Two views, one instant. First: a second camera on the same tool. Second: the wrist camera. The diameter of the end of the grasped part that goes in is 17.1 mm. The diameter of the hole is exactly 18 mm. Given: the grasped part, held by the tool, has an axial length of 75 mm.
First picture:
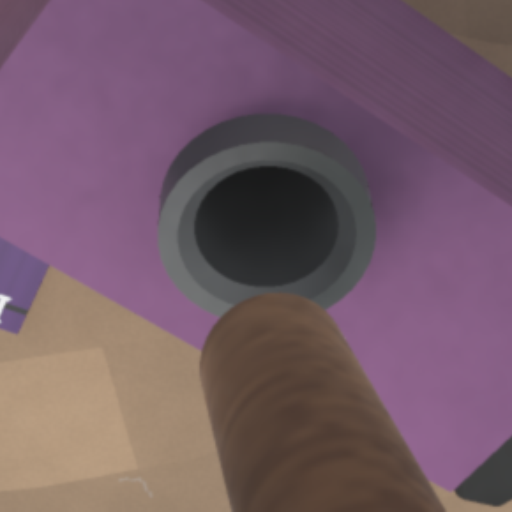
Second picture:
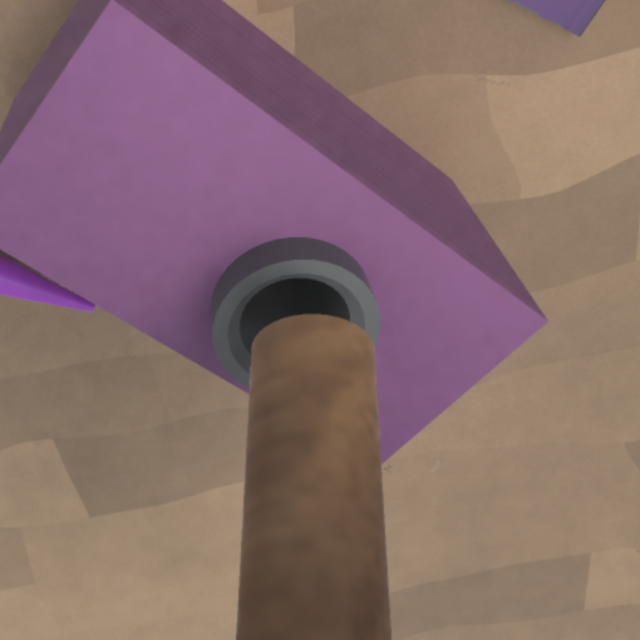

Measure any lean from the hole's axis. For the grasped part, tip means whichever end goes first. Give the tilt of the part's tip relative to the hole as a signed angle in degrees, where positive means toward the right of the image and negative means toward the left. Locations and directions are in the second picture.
+11°

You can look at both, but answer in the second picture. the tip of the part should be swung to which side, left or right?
left

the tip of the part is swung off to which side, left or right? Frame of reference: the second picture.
right

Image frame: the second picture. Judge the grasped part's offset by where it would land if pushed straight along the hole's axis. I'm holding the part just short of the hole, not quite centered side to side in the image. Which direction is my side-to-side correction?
Leftward.

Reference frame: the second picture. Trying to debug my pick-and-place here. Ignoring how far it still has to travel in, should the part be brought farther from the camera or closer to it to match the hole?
Farther

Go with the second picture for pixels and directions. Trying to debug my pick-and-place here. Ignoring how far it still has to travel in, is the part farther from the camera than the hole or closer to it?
Closer

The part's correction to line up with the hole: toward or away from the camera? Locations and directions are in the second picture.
Away

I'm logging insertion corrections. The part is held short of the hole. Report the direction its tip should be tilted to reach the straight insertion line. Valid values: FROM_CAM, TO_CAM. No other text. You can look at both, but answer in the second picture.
FROM_CAM

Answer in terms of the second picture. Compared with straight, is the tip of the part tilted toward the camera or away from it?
The tip is tilted 16° toward the camera.

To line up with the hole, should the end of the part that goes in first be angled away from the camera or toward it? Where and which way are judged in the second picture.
away
